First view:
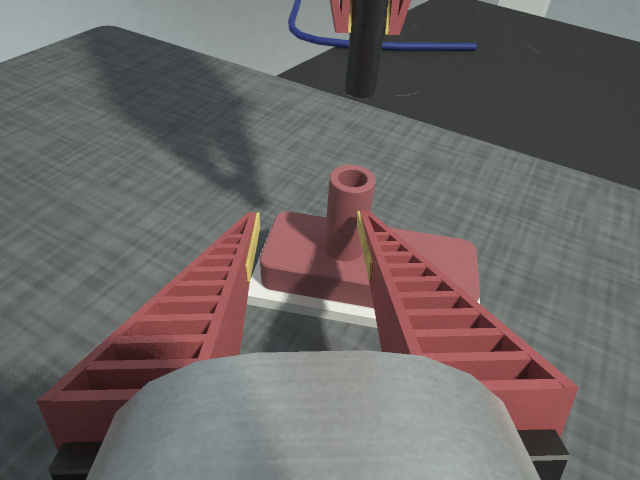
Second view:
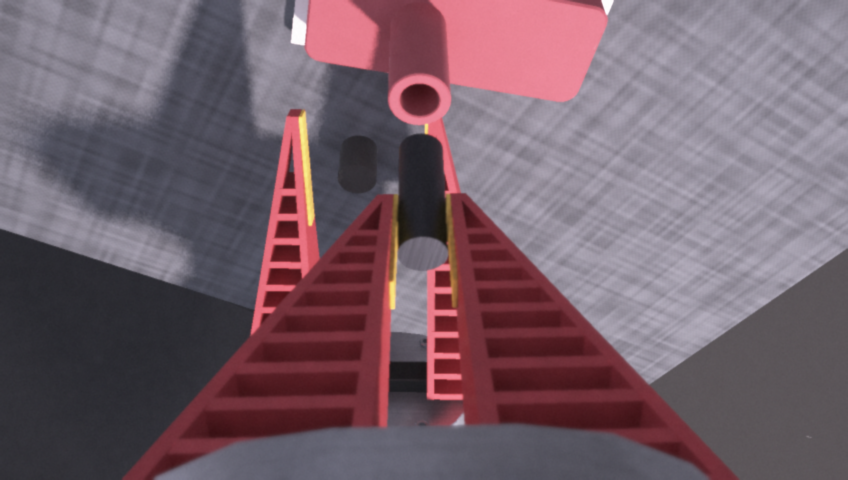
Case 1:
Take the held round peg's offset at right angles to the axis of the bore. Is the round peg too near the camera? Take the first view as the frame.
No
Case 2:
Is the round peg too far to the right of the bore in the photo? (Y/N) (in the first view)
N
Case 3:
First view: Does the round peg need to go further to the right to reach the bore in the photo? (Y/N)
Y
